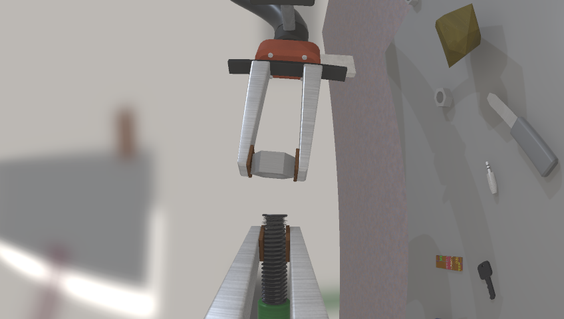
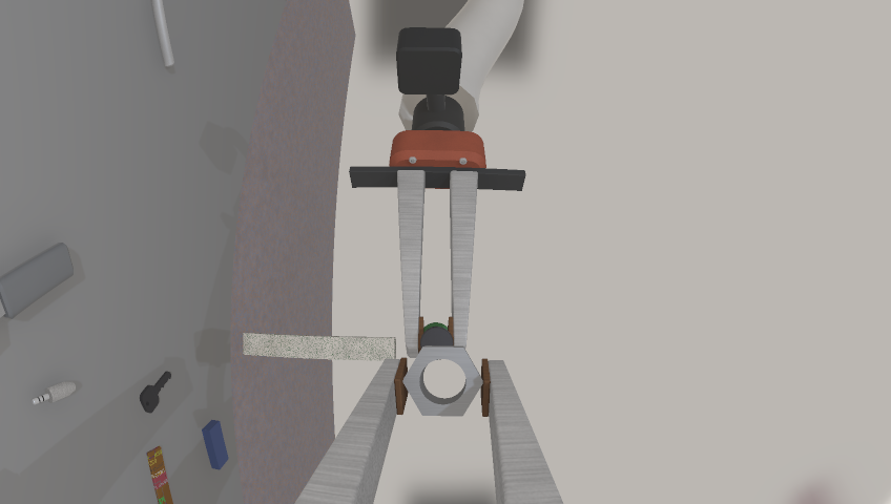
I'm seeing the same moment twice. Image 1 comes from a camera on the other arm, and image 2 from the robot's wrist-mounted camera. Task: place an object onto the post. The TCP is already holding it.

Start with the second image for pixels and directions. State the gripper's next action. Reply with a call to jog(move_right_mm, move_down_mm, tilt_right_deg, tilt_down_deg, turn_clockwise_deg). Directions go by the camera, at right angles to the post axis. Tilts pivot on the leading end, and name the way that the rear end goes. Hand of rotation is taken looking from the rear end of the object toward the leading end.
jog(-2.6, -12.5, 5, 1, 0)
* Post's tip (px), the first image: (274, 214)
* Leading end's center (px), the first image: (272, 175)
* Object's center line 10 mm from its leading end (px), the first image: (273, 161)
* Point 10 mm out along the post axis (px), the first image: (275, 197)
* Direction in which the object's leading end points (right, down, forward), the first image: [-0.09, 0.98, -0.18]
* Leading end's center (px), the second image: (444, 377)
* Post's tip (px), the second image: (437, 343)
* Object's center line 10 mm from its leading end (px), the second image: (443, 380)
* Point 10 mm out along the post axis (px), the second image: (437, 344)
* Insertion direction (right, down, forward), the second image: [-0.04, 0.16, 0.99]
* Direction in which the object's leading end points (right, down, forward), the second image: [0.04, 0.18, 0.98]
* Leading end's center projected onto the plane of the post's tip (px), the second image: (442, 370)
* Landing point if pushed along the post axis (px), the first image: (271, 214)
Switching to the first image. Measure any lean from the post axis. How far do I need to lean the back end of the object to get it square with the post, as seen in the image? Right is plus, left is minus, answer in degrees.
-4°
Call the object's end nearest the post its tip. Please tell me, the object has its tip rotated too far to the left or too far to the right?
Too far to the left.
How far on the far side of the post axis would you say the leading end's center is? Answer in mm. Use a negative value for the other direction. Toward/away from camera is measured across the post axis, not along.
12.6
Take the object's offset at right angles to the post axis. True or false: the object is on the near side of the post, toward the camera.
False
